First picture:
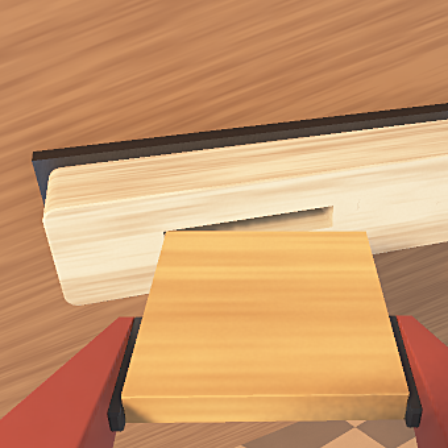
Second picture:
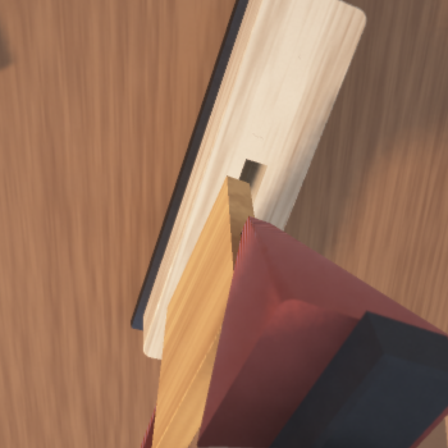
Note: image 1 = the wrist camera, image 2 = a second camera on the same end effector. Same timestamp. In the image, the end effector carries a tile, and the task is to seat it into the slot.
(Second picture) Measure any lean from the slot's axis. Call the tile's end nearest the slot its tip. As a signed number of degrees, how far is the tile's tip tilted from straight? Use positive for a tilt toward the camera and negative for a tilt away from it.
+9°
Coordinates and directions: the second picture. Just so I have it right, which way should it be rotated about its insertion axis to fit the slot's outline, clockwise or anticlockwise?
Anticlockwise
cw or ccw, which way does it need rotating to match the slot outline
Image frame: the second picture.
ccw
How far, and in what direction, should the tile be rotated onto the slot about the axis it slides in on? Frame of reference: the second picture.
2 degrees counterclockwise
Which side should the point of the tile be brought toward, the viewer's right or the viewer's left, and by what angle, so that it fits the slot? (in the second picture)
The viewer's left, 10°
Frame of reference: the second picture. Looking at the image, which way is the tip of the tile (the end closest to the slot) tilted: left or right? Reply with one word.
right
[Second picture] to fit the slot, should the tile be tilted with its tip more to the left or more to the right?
left
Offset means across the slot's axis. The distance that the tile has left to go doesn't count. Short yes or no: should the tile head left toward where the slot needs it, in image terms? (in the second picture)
No
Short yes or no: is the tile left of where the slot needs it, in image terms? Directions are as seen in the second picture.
Yes
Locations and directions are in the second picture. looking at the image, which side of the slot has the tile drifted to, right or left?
left
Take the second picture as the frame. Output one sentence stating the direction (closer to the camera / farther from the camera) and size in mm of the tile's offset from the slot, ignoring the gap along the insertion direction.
The tile is 6 mm closer to the camera.
